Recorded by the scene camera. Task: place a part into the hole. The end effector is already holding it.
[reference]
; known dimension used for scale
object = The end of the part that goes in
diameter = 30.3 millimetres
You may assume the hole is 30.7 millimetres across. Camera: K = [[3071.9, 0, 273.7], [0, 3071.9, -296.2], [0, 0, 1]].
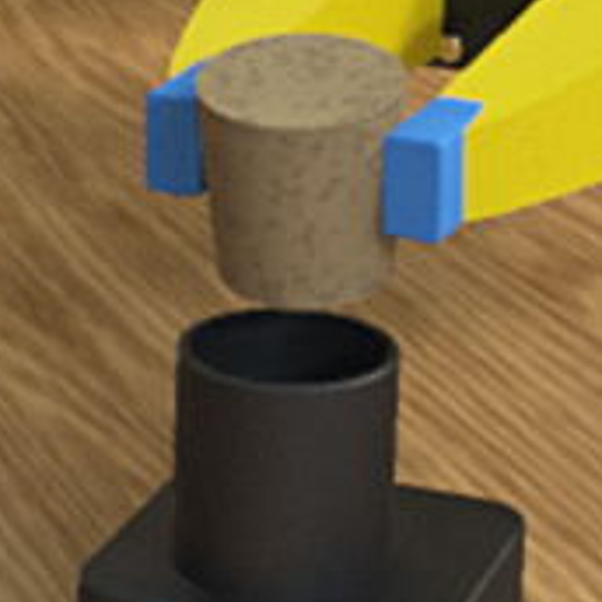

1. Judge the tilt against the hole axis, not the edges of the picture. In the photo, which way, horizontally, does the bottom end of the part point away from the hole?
Right

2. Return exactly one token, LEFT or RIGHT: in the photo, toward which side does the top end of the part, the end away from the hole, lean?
LEFT

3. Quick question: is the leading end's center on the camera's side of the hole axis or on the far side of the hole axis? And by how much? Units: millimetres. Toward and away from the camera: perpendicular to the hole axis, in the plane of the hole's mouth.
7 mm to the far side

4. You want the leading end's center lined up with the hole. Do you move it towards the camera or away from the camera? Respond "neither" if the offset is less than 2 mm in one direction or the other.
Towards

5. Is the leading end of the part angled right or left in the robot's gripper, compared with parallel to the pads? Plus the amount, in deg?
1° left

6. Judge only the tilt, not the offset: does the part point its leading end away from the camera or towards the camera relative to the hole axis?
Away

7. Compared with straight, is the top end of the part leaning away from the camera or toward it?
Toward
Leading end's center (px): (306, 264)
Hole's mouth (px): (288, 345)
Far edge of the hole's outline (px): (290, 310)
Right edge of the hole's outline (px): (388, 349)
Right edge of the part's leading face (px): (395, 262)
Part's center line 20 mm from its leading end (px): (302, 148)
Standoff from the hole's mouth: 11 mm
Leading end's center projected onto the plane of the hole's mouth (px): (304, 328)
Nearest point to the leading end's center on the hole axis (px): (290, 280)
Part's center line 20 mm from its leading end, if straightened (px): (310, 139)
